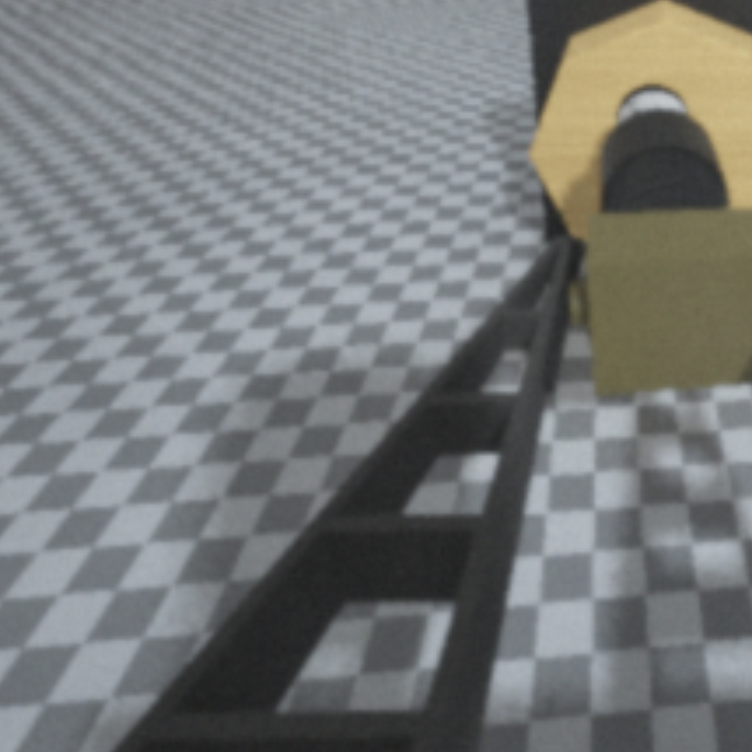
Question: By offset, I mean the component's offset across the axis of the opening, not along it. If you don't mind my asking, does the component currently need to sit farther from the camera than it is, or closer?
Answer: farther

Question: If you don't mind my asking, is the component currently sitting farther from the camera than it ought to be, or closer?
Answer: closer

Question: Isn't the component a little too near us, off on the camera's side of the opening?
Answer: Yes

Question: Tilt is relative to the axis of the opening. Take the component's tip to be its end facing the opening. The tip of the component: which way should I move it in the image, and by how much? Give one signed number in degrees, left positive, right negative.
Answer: -3°
